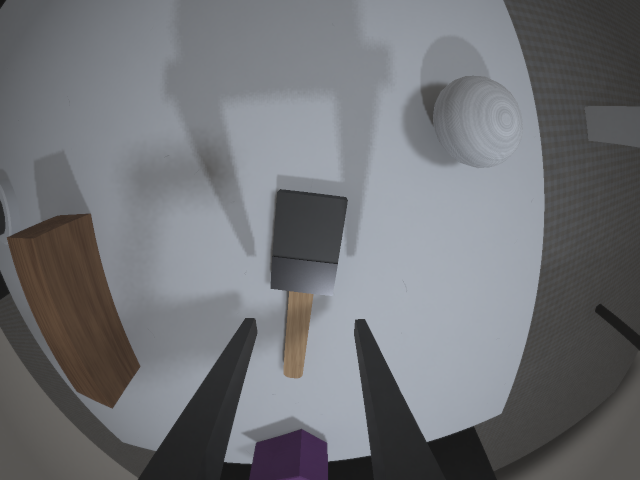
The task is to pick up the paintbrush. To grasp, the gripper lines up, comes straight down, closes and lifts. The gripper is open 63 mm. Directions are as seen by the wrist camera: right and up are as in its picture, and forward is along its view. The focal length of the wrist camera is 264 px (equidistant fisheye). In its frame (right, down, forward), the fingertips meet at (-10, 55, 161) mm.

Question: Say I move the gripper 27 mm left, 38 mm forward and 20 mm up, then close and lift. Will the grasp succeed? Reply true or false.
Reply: false
